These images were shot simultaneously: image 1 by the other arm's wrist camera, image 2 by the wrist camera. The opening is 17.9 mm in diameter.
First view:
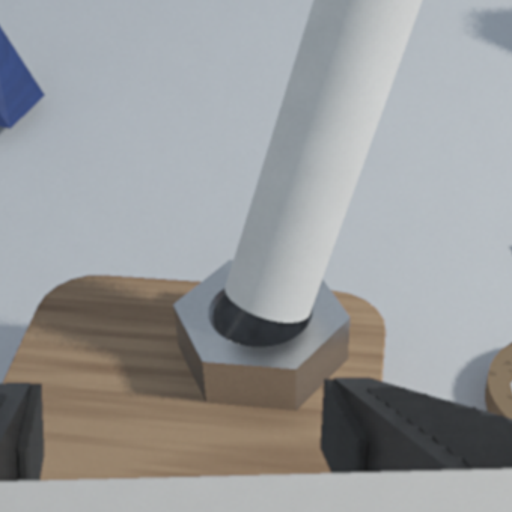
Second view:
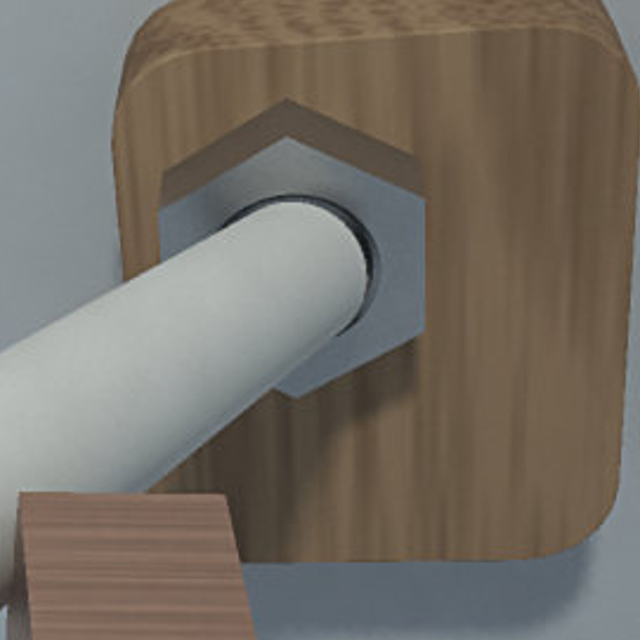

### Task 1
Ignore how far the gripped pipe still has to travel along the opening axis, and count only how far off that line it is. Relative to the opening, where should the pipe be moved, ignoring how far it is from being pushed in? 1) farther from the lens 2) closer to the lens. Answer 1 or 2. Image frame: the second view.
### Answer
1
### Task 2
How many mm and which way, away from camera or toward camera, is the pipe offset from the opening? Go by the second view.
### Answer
1.5 mm toward the camera.
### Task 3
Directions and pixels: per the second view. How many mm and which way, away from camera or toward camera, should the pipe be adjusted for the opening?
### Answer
1.5 mm away from the camera.
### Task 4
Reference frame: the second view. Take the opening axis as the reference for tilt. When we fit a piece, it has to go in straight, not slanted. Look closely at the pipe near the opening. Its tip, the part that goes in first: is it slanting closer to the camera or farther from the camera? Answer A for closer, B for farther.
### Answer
B
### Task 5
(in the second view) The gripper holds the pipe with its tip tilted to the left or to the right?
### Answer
The tip is tilted to the right.
